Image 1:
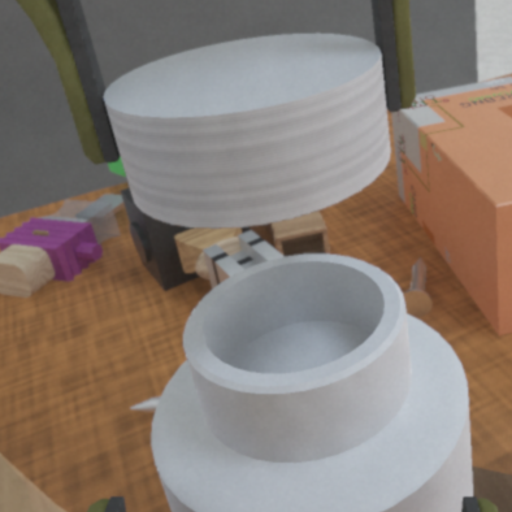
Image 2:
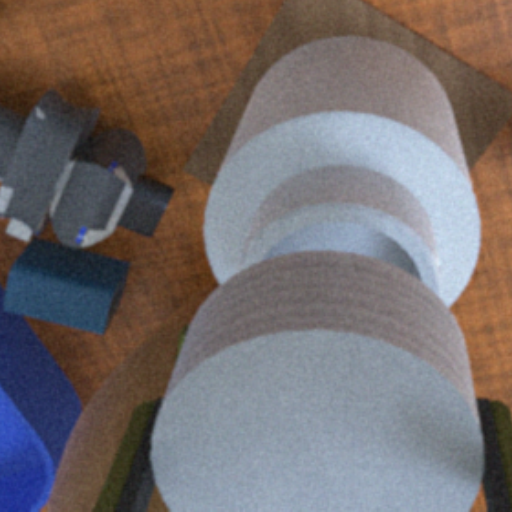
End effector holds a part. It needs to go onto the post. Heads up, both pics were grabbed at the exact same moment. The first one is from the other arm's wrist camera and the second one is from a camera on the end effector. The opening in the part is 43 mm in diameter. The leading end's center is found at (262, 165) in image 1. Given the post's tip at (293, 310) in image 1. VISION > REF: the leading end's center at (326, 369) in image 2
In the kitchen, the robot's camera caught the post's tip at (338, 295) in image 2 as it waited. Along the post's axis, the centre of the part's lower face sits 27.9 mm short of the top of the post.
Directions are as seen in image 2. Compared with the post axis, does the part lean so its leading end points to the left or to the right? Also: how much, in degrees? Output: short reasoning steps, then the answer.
Leading end at (326, 369)
10 mm back along its center line: (321, 418)
If it were straight, that would be at (321, 418)
The difference has a component of 0.0 px to the right
At about 6.62 px/mm, that's 0.0 / 6.62 = 0.0 mm
Its tail end leans asin(0.0 / 10) = 0° that way
Answer: 0°
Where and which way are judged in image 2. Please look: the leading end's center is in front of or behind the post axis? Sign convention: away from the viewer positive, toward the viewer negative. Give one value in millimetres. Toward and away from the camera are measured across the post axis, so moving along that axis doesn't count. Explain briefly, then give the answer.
Image 2: leading end at (326, 369), post at (338, 295)
Image 1: leading end at (262, 165), post at (293, 310)
Let g be the gap along the axis, d the offset away from image 2's camera, and s the offset to the right in image 2
s ≈ -1.2 mm
In image 2 it looks 11.7 mm out along the axis: 0.61 g + 0.79 d = 11.7
In image 1 it looks 26.7 mm out along the axis: 0.82 g - 0.57 d - 0.04 s = 26.7
Solving: g = 27.8 mm, d = -6.7 mm
Answer: -6.7
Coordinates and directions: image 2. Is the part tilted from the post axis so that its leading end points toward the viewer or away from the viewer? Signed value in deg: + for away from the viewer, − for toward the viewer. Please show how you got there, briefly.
If it were straight, the part would be seen about 43° from end-on
It's seen about 43° from end-on
Its tail end leans 43 - 43 = 0°
Answer: 0
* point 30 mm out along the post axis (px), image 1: (266, 168)
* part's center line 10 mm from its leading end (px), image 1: (252, 113)
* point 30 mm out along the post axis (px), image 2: (329, 412)
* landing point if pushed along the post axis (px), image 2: (334, 267)
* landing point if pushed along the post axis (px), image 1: (286, 291)
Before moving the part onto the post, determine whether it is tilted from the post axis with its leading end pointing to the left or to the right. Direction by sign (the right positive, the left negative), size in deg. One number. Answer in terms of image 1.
0
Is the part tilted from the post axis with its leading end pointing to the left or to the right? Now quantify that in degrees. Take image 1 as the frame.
0°
